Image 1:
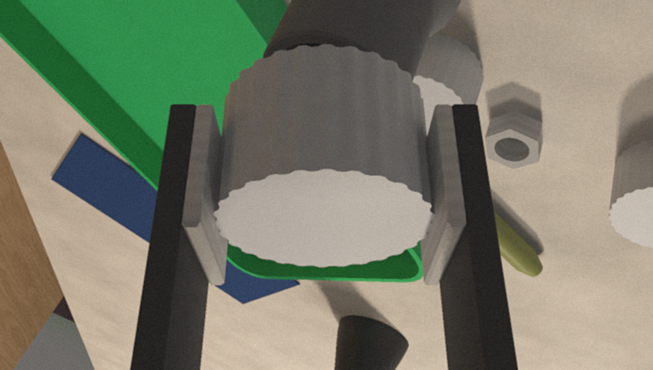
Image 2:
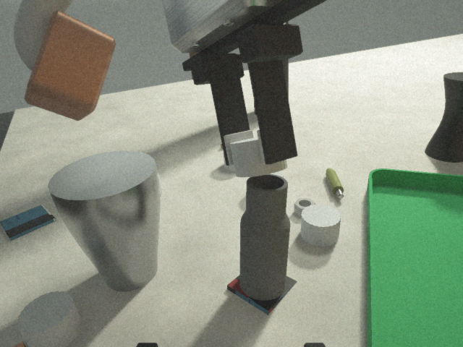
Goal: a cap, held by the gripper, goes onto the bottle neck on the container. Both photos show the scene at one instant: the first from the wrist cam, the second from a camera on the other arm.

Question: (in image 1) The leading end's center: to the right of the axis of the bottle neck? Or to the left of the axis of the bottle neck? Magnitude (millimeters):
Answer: Right, 1 mm
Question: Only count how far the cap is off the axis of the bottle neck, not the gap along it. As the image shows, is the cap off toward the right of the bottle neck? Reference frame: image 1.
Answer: Yes
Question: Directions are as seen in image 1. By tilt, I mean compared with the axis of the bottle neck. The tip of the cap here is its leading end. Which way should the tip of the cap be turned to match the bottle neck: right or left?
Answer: Right
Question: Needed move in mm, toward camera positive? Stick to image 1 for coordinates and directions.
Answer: -3 mm
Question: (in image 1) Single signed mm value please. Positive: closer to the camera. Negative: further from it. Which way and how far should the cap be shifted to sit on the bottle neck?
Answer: -3
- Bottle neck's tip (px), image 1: (330, 88)
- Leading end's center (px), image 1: (324, 112)
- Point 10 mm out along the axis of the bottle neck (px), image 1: (308, 136)
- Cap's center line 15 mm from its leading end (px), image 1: (324, 199)
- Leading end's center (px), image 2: (261, 171)
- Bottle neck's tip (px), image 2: (267, 181)
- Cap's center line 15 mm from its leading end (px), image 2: (257, 145)
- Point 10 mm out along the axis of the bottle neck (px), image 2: (267, 166)
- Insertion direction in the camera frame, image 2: [0.00, 0.91, 0.41]
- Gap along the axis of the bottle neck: 7 mm
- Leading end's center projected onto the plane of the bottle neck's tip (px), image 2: (261, 182)
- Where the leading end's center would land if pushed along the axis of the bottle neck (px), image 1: (339, 78)
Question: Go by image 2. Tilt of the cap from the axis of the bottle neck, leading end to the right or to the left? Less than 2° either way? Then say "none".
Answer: Right
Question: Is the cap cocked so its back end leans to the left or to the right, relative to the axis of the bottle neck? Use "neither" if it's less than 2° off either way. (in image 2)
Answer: Left
